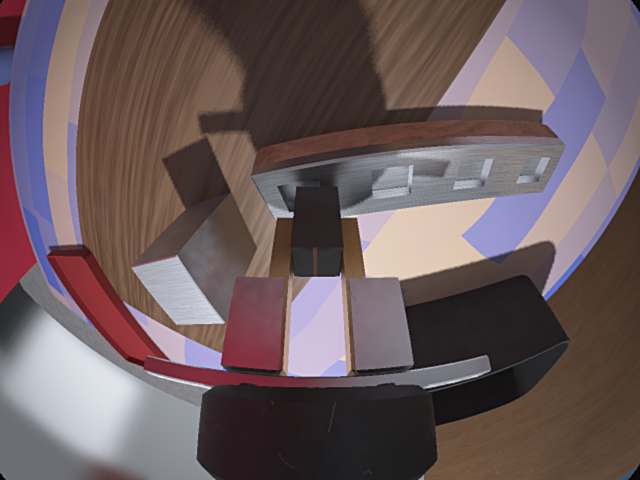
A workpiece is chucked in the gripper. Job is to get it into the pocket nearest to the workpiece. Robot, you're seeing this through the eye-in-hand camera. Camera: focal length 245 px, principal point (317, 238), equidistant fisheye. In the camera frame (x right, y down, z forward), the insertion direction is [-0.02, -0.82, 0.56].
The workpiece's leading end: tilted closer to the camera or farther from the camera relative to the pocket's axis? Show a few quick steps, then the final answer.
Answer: Leading end at (317, 201)
30 mm back along its center line: (317, 249)
If it were straight, that would be at (318, 254)
The difference has a component of 4.3 px closer to the camera
At about 1.26 px/mm, that's 4.3 / 1.26 = 3.4 mm
Its rear end leans asin(3.4 / 30) = 7° that way, so its leading end points farther from the camera
Answer: Farther
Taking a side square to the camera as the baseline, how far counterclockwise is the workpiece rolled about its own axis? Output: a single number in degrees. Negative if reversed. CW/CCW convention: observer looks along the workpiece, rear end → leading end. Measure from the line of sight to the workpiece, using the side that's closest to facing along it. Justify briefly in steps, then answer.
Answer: Across its leading end, its midline runs from (298, 201) to (335, 201)
Square to the camera, that would run from (298, 201) to (335, 201)
So it's rolled about 0°
Answer: 0
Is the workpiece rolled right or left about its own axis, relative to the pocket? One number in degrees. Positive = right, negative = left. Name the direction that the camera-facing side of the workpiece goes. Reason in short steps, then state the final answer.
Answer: Across its leading end, its midline runs from (298, 201) to (335, 201)
Matched to the pocket, that would run from (299, 204) to (335, 198)
So it's rolled about 12° right
Answer: 12
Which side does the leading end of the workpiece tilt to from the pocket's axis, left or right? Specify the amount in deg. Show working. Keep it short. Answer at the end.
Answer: Leading end at (317, 201)
30 mm back along its center line: (317, 249)
If it were straight, that would be at (318, 254)
The difference has a component of 1.5 px left
At about 2.43 px/mm, that's 1.5 / 2.43 = 0.6 mm
Its rear end leans asin(0.6 / 30) = 1° that way, so its leading end points right
Answer: 1° right
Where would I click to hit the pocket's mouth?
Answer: (302, 196)
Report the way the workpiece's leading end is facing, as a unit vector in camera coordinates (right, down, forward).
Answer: [0.00, -0.76, 0.66]
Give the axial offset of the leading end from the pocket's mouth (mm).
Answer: 3.3
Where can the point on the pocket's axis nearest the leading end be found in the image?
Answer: (302, 201)
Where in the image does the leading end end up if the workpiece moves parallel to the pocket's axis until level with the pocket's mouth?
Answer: (316, 196)
